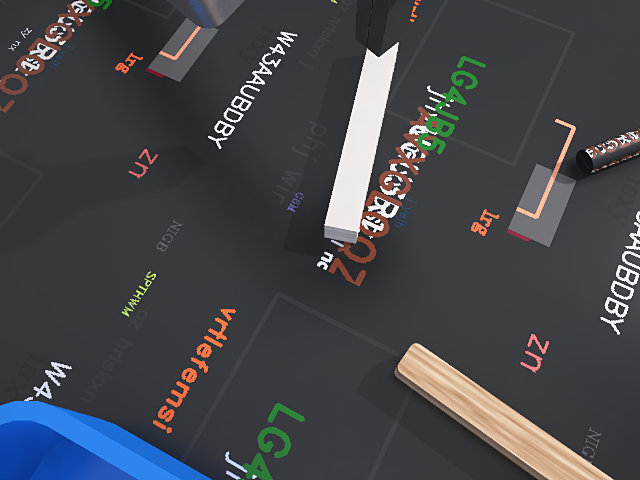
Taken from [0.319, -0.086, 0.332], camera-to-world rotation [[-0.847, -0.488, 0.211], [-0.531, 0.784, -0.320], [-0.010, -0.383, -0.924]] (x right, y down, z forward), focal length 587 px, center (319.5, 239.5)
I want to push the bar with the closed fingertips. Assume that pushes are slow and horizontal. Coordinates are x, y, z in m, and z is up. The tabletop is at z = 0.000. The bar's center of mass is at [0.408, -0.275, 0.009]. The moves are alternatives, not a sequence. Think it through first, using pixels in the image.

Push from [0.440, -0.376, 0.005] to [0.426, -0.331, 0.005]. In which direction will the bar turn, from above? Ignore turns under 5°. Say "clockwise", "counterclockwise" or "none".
Center of mass: [363, 134]
Path: [396, 15] to [382, 66]
The line of the push goes through the center of mass.
That leaves almost no lever to turn it.
Answer: none

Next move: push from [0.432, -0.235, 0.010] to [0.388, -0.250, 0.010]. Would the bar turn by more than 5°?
Center of mass: [363, 134]
Path: [298, 162] to [370, 176]
Looking along the push, its line passes 0.030 m right of the center of mass.
Pushing on the right turns it counterclockwise.
Answer: Yes

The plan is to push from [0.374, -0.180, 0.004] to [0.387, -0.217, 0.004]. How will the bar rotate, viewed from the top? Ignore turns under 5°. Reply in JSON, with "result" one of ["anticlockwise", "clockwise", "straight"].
Center of mass: [363, 134]
Path: [329, 282] to [343, 223]
The line of the push goes through the center of mass.
That leaves almost no lever to turn it.
Answer: {"result": "straight"}

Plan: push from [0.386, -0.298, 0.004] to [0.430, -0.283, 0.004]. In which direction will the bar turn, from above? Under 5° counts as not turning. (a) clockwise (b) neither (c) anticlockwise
Center of mass: [363, 134]
Path: [410, 127] to [339, 114]
Looking along the push, its line passes 0.015 m right of the center of mass.
Pushing on the right turns it counterclockwise.
Answer: c

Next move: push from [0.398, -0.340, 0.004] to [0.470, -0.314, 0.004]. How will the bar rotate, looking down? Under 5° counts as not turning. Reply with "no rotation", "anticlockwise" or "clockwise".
Center of mass: [363, 134]
Path: [424, 75] to [315, 56]
Looking along the push, its line passes 0.058 m right of the center of mass.
Pushing on the right turns it counterclockwise.
Answer: anticlockwise

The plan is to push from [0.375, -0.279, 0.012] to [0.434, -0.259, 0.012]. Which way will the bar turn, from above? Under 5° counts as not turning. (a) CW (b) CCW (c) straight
Center of mass: [363, 134]
Path: [412, 150] to [316, 132]
Looking along the push, its line passes 0.007 m left of the center of mass.
Pushing on the left turns it clockwise.
Answer: a

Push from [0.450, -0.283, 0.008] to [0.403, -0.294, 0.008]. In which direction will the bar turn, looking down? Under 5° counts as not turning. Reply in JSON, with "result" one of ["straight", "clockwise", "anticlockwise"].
Center of mass: [363, 134]
Path: [315, 97] to [385, 117]
Looking along the push, its line passes 0.018 m left of the center of mass.
Pushing on the left turns it clockwise.
Answer: {"result": "clockwise"}
